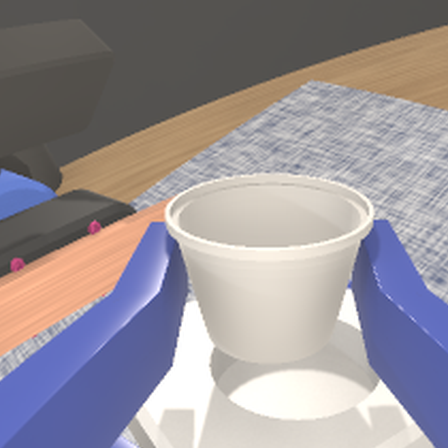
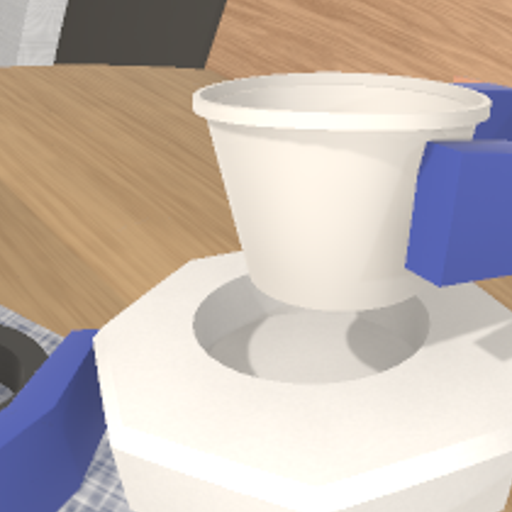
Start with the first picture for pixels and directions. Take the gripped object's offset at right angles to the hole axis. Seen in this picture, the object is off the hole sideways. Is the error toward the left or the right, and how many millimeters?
Toward the left, 6 mm
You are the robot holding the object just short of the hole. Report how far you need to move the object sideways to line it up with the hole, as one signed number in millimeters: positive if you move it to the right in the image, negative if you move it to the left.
+6 mm
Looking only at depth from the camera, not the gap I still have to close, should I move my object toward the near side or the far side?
Toward the far side.
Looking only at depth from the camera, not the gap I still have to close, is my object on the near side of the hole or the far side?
It's on the near side.
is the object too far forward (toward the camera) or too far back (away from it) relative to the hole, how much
too far forward, 2 mm
